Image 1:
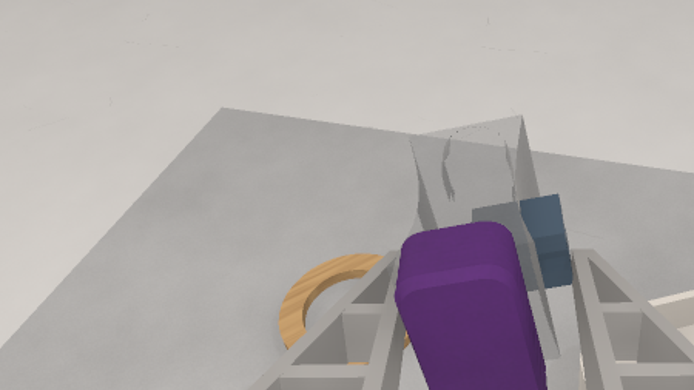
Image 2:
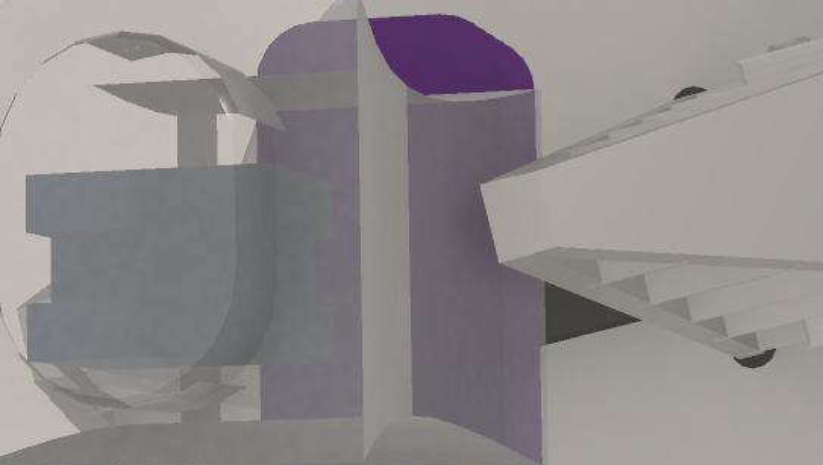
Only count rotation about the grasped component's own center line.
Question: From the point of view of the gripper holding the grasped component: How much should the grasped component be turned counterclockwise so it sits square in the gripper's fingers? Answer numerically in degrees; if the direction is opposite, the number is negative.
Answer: -12
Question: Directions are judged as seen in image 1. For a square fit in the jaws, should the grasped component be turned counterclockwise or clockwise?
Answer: Clockwise
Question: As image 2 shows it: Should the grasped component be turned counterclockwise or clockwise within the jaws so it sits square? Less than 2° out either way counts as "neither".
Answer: Counterclockwise
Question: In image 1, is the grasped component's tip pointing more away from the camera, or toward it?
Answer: Away
